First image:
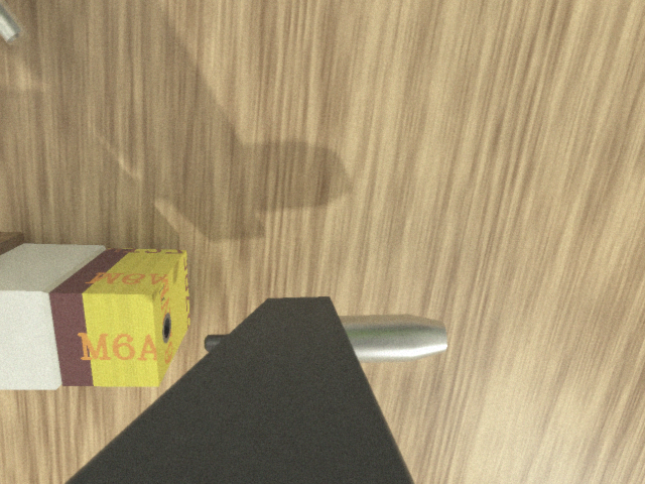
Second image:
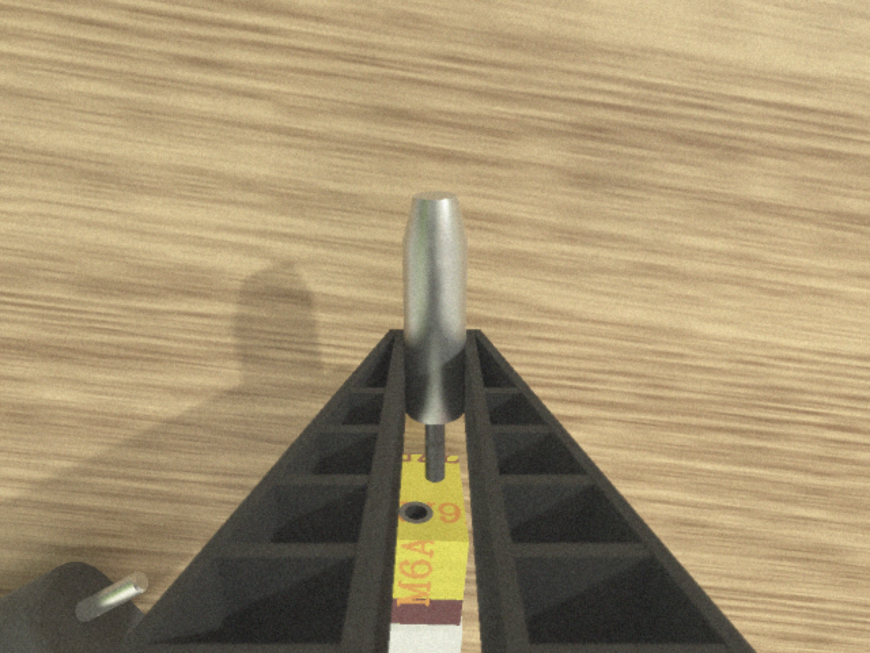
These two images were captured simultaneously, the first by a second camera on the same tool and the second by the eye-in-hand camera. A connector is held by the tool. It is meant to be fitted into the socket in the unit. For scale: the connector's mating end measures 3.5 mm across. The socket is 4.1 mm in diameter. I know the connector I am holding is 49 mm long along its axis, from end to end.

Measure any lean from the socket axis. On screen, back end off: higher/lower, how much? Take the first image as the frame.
Higher, 2.3°
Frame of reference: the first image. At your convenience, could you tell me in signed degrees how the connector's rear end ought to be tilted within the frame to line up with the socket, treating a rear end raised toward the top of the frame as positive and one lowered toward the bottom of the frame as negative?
-2.3°
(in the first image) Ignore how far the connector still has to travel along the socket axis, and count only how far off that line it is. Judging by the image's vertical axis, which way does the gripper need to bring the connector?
Up
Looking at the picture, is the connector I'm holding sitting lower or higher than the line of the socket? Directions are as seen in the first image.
lower
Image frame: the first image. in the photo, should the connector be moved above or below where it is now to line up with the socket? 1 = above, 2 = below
1
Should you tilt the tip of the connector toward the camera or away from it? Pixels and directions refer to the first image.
toward
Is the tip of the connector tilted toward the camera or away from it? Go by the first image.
away
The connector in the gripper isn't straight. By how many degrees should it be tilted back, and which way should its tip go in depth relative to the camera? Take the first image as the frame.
4.2°, tip toward the camera
